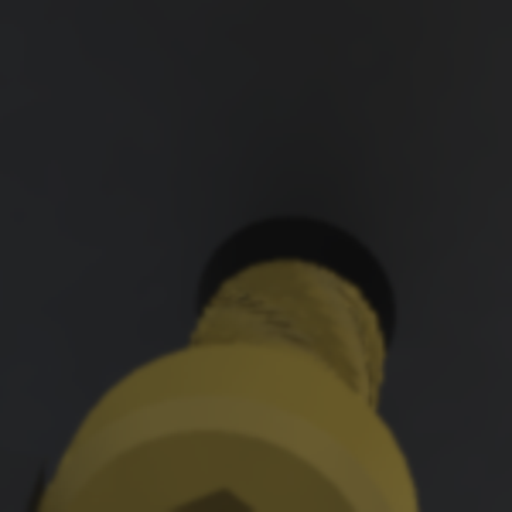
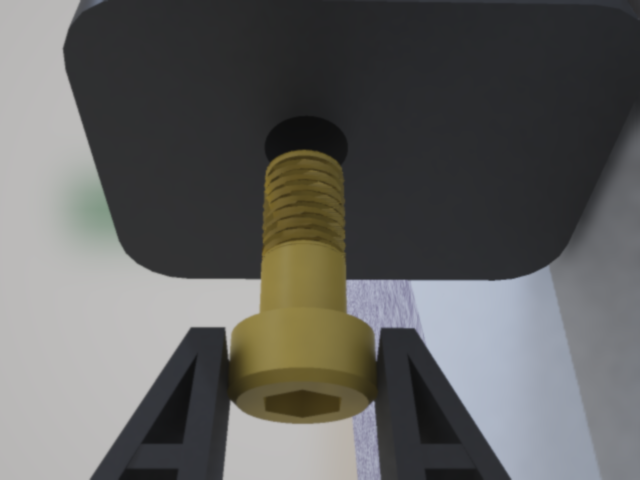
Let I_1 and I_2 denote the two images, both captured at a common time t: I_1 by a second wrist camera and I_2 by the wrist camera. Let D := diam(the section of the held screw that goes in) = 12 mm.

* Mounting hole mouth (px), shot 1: [295, 310]
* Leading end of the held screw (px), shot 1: [289, 350]
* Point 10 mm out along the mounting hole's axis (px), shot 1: [276, 385]
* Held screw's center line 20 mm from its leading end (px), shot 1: [252, 472]
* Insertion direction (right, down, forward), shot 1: [0.11, -0.20, 0.97]
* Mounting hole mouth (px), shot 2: [306, 149]
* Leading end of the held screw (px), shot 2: [304, 173]
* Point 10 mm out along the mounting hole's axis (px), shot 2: [306, 194]
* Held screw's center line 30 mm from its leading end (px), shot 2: [302, 361]
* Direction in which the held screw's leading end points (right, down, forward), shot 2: [0.00, -0.85, 0.53]
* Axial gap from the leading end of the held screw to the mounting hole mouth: 5.5 mm
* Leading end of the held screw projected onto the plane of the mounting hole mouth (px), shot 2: [304, 149]
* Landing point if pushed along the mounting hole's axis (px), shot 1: [299, 310]
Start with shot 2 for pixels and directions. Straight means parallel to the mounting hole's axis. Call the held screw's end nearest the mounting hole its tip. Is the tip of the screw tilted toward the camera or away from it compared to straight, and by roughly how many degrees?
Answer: Toward the camera, 8.9°
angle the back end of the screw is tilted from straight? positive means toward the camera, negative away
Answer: -8.9°
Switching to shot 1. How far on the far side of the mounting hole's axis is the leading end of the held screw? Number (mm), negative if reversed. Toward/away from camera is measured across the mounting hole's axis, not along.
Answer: -0.1
